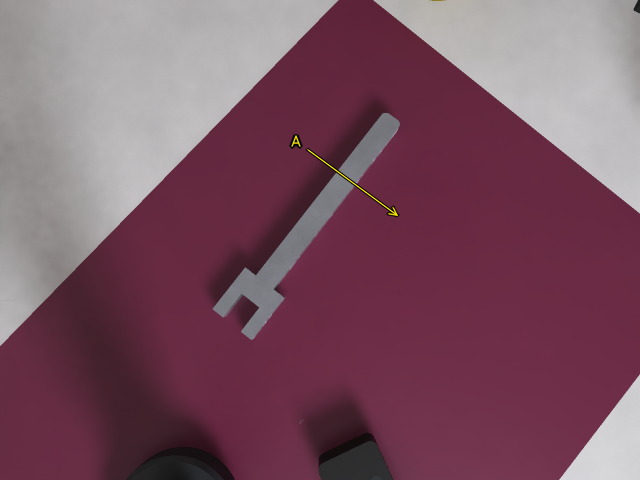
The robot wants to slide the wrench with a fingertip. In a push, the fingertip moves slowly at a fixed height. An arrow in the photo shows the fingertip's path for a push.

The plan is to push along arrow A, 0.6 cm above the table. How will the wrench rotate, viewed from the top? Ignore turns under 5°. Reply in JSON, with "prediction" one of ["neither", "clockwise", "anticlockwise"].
{"prediction": "clockwise"}

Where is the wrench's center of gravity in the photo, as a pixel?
(308, 227)
